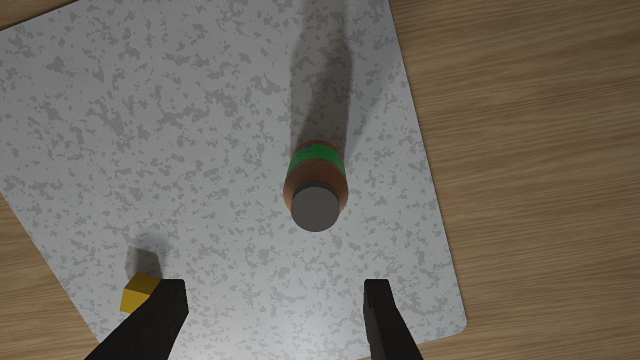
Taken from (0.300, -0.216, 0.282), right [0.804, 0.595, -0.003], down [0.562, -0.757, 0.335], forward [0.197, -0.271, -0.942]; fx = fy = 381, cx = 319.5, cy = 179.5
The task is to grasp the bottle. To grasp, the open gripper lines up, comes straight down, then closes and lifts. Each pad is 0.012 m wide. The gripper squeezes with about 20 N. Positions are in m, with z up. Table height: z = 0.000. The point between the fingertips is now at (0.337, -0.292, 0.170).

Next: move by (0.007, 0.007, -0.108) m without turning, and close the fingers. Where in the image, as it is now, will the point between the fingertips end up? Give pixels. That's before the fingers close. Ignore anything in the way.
(310, 184)

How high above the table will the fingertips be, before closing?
0.062 m

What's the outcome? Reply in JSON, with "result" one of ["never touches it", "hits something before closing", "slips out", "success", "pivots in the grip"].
{"result": "success"}

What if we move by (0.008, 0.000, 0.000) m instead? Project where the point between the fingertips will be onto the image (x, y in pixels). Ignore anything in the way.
(294, 308)

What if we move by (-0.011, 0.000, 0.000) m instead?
(247, 279)
